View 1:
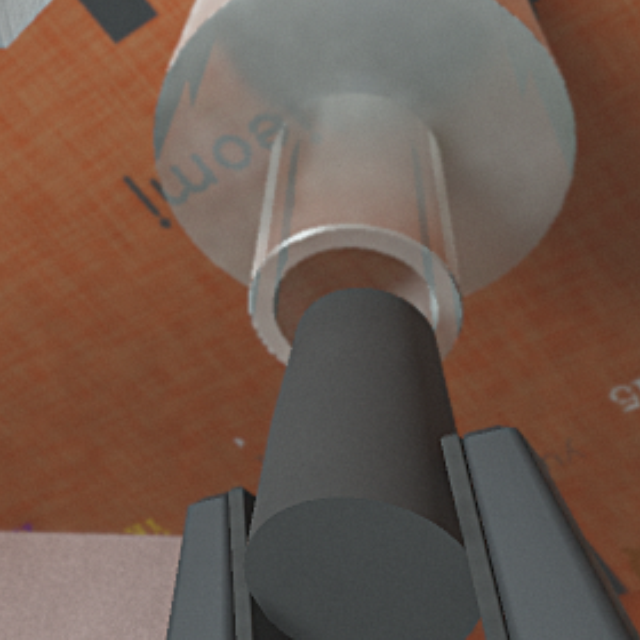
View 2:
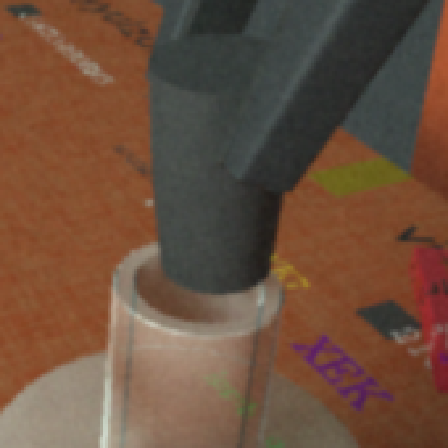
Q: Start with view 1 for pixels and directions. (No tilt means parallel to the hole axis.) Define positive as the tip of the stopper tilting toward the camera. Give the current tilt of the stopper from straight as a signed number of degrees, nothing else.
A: -3.9
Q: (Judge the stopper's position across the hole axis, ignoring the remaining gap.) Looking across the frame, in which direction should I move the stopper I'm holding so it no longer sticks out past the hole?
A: To the left.
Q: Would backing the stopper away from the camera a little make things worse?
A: Yes
